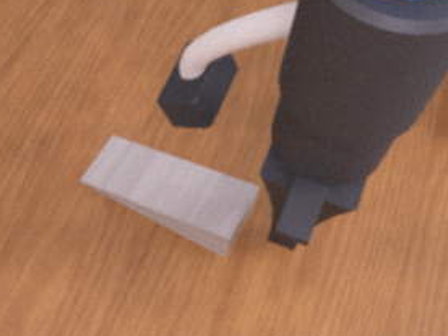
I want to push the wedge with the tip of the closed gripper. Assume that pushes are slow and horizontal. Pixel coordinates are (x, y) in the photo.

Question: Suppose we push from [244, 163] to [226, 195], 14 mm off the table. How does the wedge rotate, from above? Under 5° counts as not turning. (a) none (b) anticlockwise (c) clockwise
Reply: c
